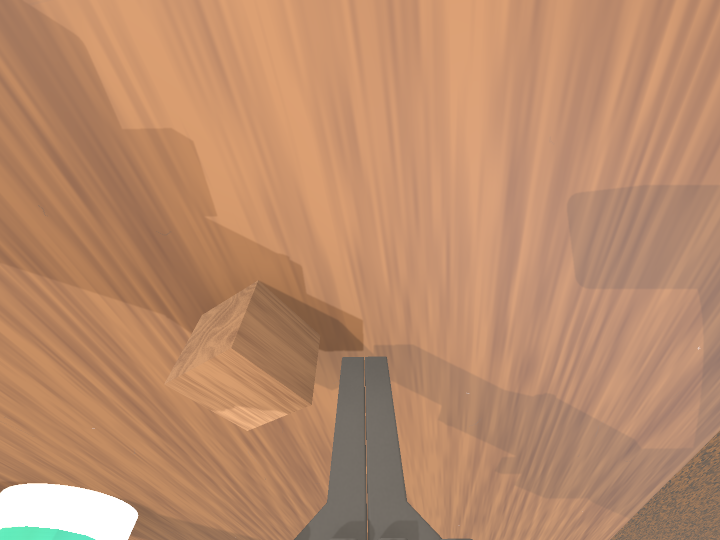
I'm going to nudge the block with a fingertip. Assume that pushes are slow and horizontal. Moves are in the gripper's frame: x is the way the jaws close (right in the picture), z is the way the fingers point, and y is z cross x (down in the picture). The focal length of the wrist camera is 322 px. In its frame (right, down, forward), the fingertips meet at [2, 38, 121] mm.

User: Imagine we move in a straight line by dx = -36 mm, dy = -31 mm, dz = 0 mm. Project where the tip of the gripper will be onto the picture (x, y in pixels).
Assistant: [252, 315]

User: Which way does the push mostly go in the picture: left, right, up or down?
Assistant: left

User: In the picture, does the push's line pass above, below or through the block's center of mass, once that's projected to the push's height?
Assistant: Above it

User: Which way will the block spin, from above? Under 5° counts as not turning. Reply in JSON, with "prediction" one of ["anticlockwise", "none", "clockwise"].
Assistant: {"prediction": "anticlockwise"}

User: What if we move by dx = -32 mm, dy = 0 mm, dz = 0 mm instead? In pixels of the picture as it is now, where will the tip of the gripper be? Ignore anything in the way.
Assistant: [278, 373]

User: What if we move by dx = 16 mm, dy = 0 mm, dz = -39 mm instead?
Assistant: [425, 489]
